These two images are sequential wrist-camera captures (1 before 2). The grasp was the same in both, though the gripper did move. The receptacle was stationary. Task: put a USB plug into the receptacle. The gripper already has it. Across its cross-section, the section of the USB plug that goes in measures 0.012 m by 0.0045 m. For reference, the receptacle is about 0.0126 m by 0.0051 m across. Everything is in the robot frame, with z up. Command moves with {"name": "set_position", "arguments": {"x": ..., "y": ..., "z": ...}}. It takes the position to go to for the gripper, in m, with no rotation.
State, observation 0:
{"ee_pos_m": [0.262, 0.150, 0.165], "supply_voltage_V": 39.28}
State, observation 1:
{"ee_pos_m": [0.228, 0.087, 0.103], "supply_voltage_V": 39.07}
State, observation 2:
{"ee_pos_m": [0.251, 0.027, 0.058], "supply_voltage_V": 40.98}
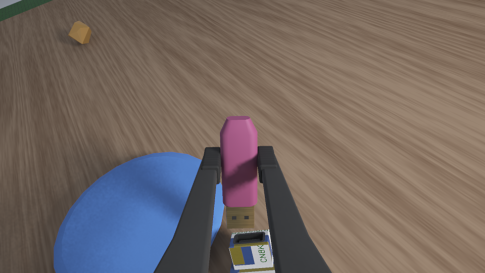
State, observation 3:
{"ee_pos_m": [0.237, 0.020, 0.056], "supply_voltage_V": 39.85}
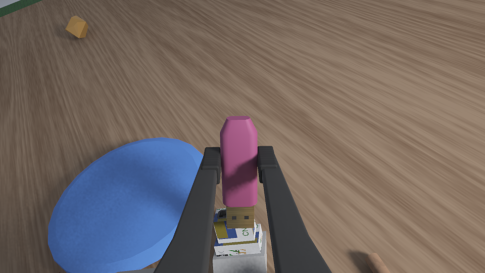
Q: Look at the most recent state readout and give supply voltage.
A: 39.85 V
